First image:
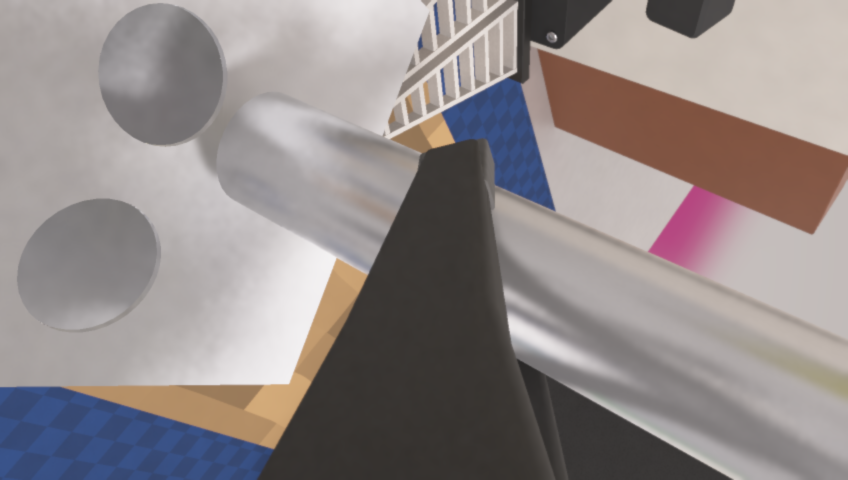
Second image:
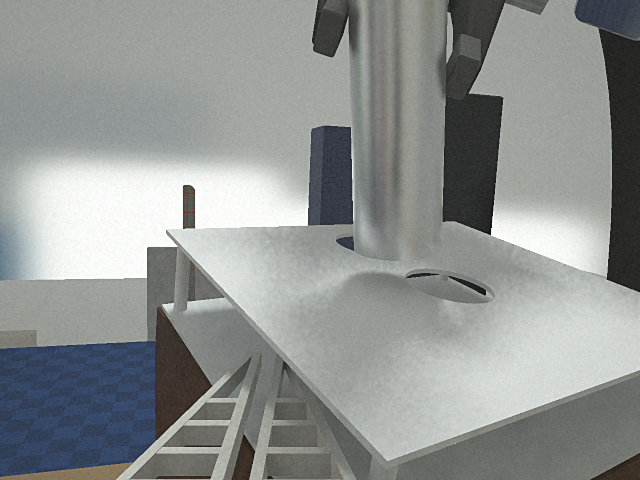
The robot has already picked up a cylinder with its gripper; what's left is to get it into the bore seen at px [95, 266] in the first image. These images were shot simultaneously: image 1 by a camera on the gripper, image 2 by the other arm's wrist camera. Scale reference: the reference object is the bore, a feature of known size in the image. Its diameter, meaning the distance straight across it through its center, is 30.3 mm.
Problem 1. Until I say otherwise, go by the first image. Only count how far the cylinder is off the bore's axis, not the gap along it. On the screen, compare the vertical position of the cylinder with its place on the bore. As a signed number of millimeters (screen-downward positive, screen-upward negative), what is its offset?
-39.2 mm

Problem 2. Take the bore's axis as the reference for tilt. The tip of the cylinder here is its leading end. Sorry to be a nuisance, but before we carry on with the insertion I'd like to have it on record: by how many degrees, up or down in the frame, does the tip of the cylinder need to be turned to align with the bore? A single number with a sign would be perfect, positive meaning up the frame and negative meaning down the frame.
-5.4°

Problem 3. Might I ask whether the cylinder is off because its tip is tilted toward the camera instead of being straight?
Yes

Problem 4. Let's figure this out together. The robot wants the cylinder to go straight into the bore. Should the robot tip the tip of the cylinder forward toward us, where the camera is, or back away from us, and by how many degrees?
Back away from us, 8.8 degrees.

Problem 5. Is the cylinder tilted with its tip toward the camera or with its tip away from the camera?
It's tilted 8.8° with its tip toward the camera.

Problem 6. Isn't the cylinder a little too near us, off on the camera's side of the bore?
No
